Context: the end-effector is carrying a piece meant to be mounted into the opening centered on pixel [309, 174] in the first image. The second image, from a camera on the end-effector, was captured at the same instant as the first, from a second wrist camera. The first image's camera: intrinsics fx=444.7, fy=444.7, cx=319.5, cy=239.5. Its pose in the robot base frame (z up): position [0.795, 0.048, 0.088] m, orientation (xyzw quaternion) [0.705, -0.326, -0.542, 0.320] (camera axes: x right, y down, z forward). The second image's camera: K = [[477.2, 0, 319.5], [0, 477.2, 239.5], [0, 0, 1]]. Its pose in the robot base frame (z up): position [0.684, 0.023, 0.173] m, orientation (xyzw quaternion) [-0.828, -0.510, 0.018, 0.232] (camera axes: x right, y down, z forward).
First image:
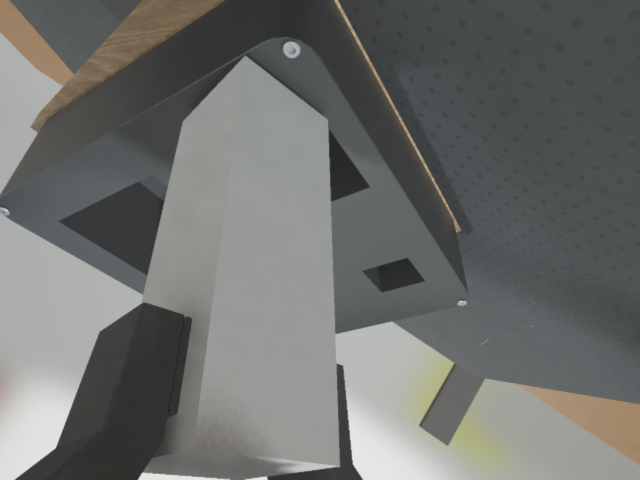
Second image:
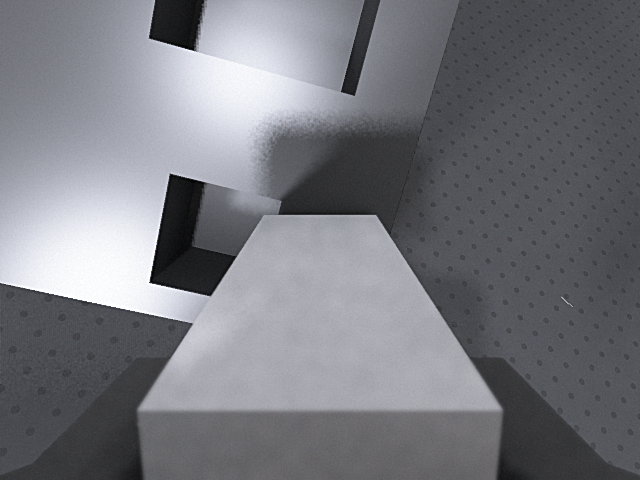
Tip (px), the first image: [255, 120]
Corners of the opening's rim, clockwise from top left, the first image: [244, 161], [326, 124], [370, 187], [295, 214]
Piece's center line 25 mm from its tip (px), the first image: [249, 178]
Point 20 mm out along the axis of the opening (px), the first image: [307, 215]
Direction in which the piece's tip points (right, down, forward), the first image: [-0.01, -0.83, 0.55]
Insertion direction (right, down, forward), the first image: [0.02, -0.80, 0.60]
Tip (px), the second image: [319, 268]
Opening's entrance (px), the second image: [216, 242]
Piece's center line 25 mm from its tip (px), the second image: [319, 296]
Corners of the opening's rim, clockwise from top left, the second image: [169, 173], [285, 201], [259, 307], [149, 283]
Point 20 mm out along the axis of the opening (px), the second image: [205, 261]
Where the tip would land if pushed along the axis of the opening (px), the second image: [319, 265]
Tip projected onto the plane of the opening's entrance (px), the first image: [256, 114]
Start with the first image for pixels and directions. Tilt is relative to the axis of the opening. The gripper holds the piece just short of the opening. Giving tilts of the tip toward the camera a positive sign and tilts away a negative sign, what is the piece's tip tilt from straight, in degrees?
+3°
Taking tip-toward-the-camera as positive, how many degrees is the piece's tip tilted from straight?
3 degrees
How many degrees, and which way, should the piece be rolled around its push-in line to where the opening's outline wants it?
15° clockwise.
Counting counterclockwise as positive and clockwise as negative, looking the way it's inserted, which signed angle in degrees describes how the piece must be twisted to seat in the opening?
-15°
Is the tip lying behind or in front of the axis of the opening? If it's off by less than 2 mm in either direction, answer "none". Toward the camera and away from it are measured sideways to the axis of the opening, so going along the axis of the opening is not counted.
In front
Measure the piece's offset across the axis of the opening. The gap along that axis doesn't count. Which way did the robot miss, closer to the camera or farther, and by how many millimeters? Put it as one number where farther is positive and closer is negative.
-25.2 mm
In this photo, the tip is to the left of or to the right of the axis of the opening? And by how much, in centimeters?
2.07 cm left
